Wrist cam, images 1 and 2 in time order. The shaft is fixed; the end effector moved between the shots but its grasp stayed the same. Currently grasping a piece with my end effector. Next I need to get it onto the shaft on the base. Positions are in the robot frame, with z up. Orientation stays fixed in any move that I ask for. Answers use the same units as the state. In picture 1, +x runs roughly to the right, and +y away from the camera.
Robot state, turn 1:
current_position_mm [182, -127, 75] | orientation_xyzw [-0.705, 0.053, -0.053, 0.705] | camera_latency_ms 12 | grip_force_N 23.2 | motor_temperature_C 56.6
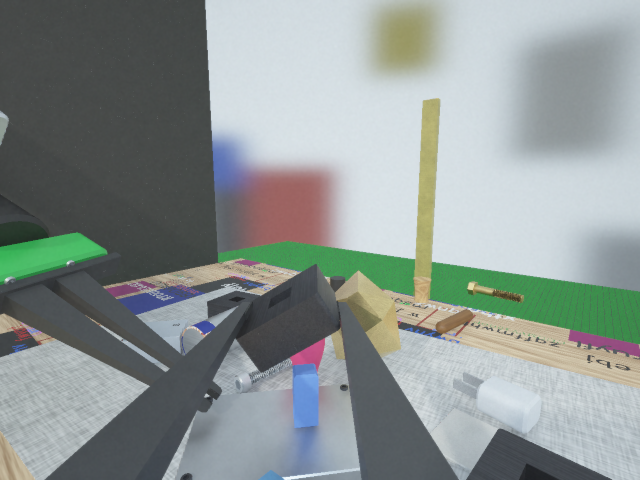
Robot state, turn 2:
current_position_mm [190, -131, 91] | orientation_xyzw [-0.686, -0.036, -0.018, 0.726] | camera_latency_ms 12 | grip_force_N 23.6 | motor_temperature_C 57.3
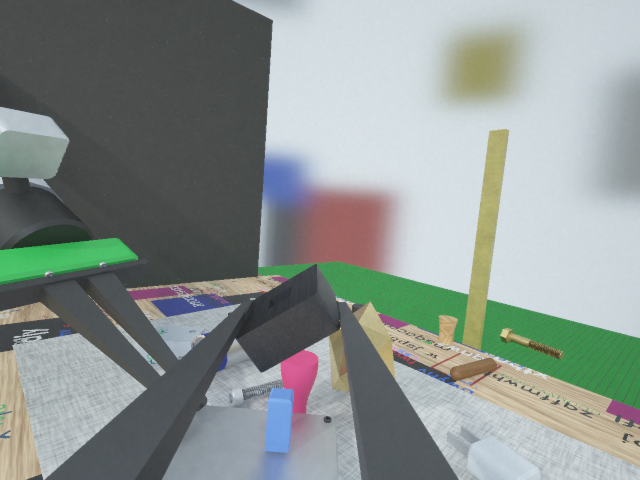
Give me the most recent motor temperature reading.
57.3 C
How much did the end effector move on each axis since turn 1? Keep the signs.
[8, -4, 16]
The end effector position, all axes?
[190, -131, 91]
